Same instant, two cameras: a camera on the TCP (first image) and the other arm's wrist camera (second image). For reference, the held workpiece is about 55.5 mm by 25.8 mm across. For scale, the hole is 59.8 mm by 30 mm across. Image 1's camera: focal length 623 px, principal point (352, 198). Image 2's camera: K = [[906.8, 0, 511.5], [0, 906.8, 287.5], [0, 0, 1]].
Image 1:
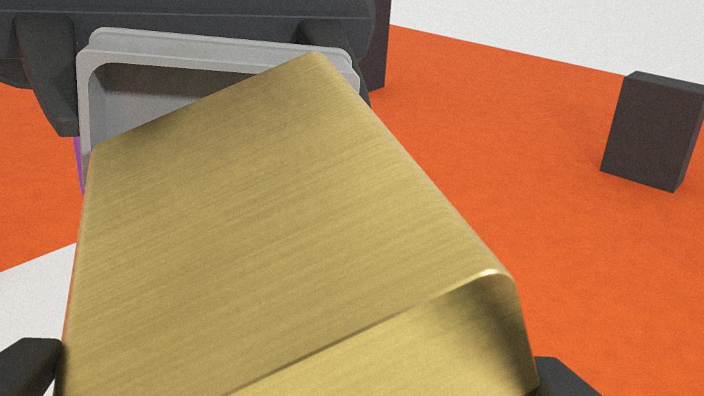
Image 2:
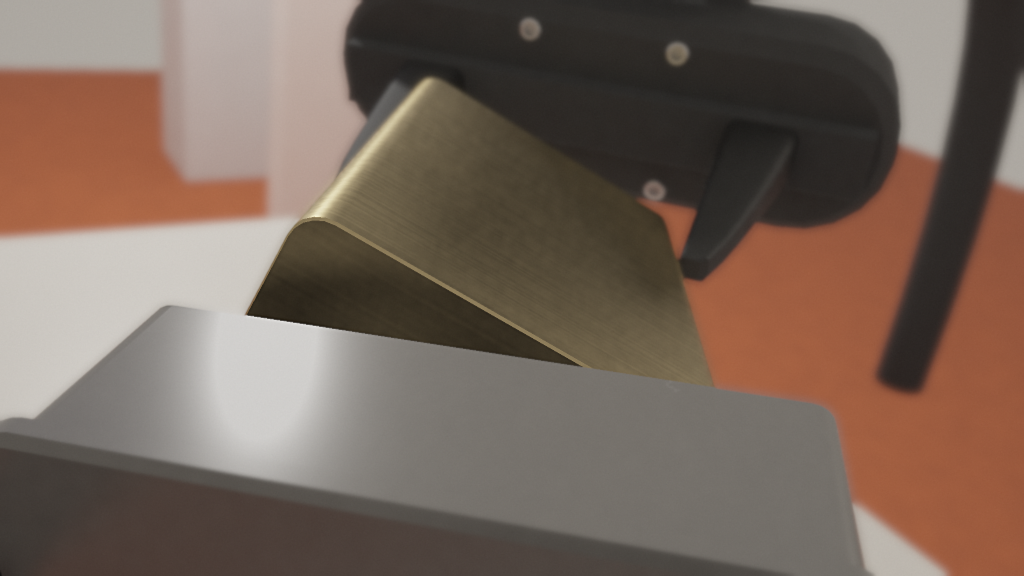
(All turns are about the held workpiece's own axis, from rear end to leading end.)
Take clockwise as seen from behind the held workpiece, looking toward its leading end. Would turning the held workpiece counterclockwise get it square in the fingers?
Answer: No
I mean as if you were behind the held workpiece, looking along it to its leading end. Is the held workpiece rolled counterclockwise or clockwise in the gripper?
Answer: Counterclockwise
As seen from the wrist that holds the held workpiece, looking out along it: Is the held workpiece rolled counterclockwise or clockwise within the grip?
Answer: Counterclockwise
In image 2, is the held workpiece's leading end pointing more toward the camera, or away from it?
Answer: Toward
